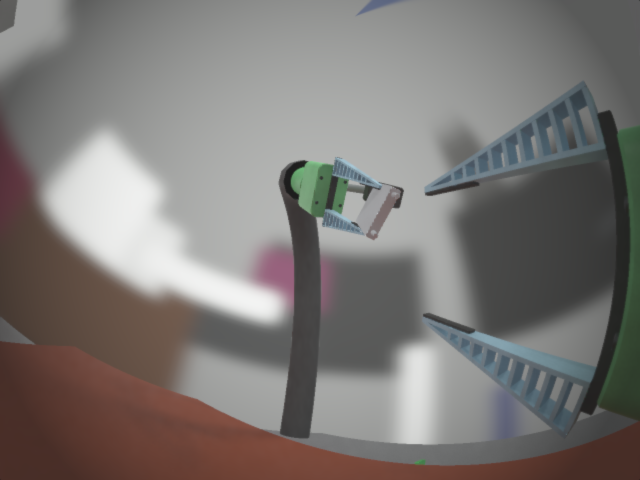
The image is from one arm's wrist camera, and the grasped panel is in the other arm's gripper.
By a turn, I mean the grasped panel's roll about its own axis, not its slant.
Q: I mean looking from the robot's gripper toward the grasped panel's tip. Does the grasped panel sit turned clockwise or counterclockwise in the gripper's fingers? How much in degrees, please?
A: 16° counterclockwise

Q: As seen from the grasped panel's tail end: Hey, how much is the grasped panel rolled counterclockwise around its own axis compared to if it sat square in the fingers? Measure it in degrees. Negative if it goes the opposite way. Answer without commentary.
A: 16

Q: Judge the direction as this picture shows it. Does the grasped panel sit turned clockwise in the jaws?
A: Yes
